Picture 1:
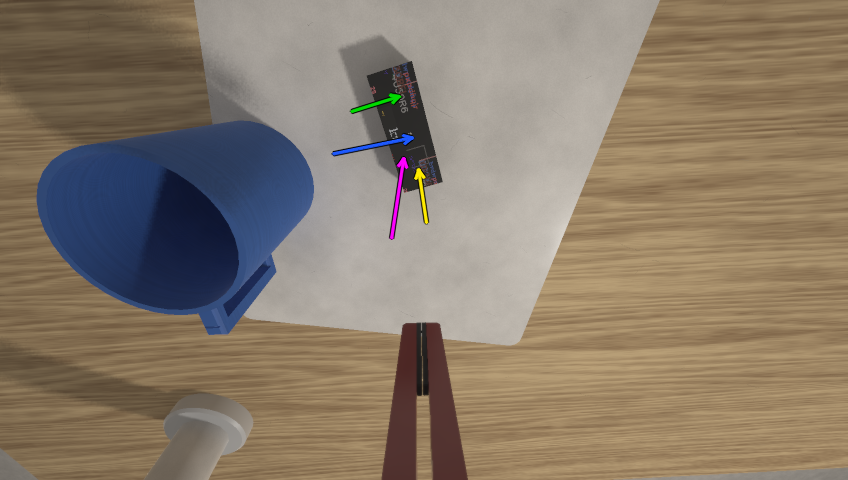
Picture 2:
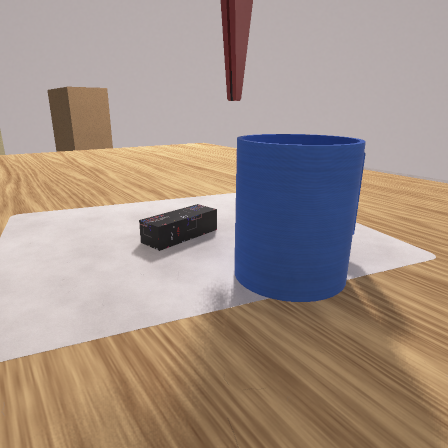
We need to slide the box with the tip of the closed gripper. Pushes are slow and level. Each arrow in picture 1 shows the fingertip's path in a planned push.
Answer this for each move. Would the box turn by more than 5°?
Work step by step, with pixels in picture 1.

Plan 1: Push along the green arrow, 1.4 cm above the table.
Center of mass: (408, 130)
Path: (352, 111) to (399, 96)
Looking along the push, its line passes 2.2 cm left of the center of mass.
Pushing on the left turns it clockwise.
Answer: Yes
